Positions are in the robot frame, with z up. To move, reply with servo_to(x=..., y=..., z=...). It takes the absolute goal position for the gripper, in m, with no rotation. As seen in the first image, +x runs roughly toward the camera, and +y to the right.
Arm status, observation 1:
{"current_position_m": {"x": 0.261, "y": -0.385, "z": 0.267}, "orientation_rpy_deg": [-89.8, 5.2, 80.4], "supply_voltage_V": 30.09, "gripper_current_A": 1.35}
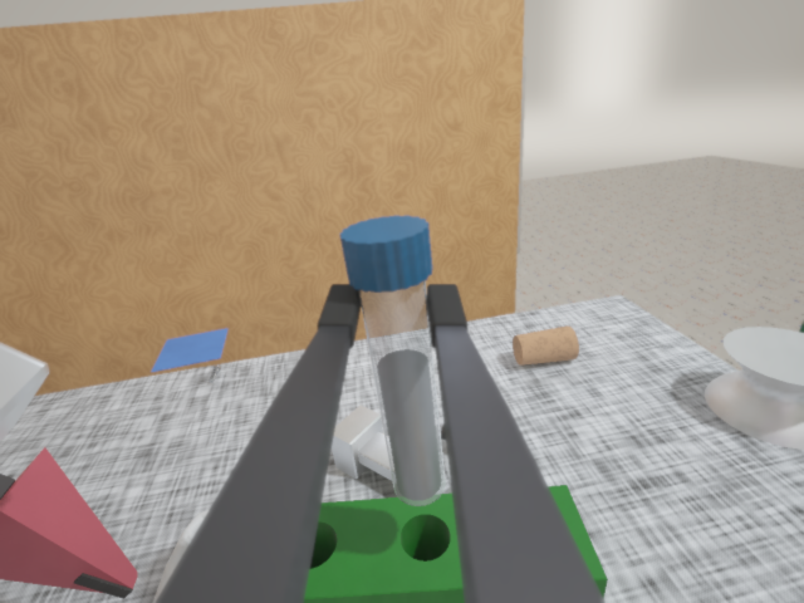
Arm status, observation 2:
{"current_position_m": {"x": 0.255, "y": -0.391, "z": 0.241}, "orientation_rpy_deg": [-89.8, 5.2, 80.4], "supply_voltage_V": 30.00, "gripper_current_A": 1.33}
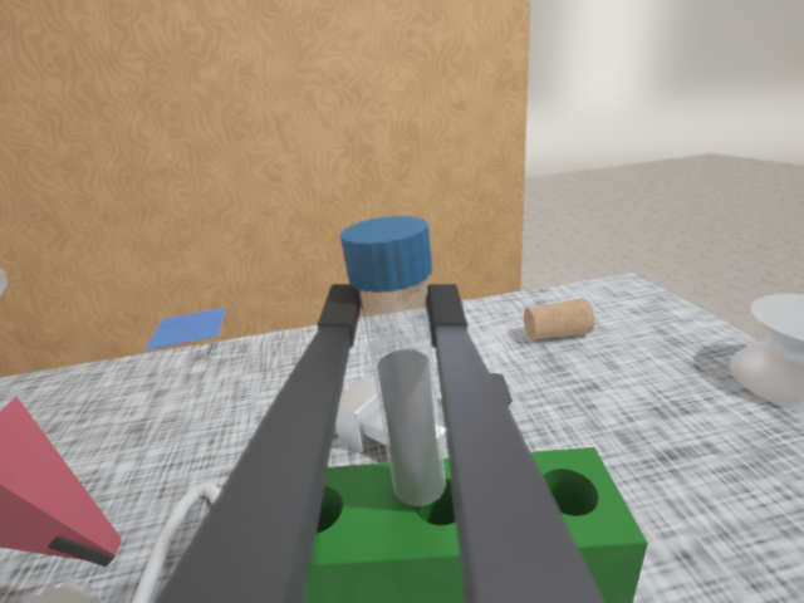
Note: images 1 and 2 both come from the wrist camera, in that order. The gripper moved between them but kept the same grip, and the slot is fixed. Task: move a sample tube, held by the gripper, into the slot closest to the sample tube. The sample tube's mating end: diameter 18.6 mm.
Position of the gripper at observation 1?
{"x": 0.261, "y": -0.385, "z": 0.267}
